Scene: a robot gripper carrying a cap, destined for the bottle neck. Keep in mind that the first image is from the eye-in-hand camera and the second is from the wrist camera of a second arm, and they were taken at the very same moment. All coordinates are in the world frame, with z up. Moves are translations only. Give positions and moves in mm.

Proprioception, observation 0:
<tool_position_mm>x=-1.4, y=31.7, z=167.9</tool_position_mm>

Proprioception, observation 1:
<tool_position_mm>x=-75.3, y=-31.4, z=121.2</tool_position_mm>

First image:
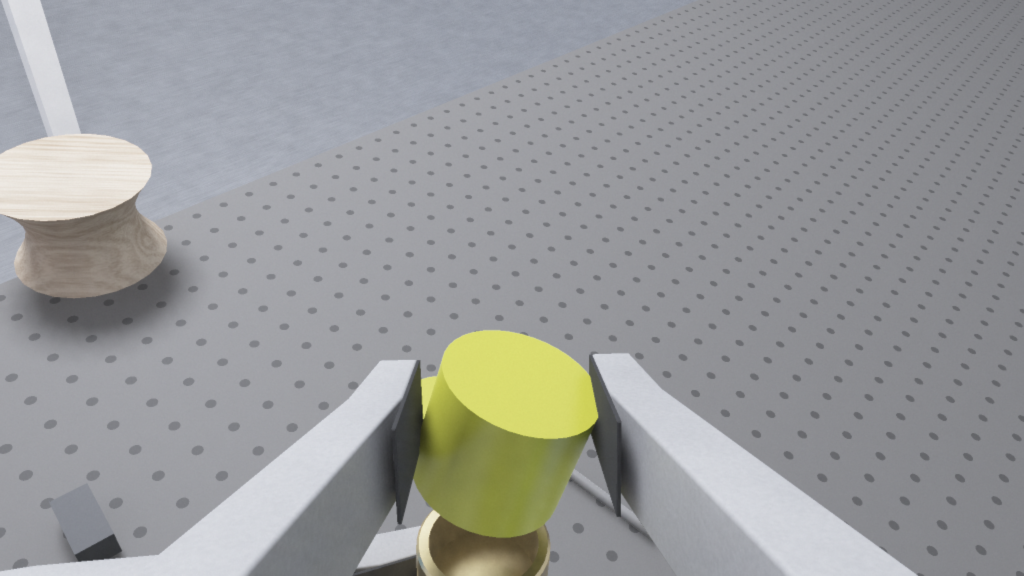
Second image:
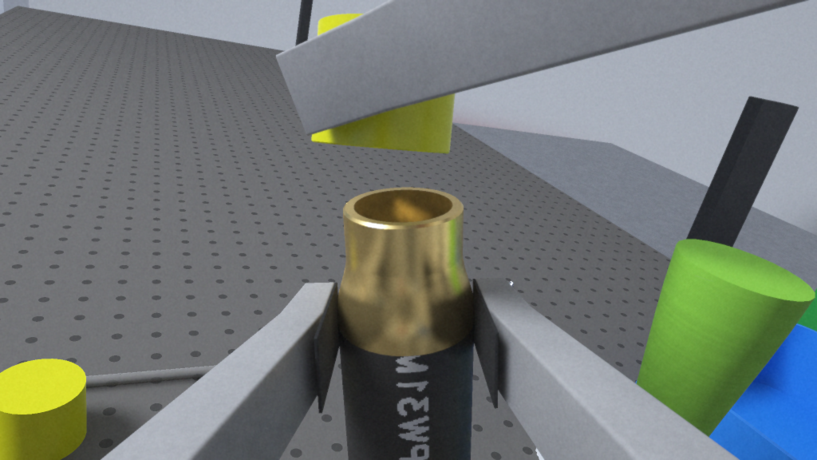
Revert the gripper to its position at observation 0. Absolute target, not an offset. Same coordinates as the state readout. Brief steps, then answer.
Now at x=-75.3, y=-31.4, z=121.2
Move by x=73.9, y=63.1, z=46.7
x: -75.3 + 73.9 = -1.4
y: -31.4 + 63.1 = 31.7
z: 121.2 + 46.7 = 167.9
Answer: x=-1.4, y=31.7, z=167.9
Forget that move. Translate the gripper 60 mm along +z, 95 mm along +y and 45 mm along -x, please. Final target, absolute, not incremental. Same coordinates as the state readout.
x=-120.3, y=63.6, z=181.2
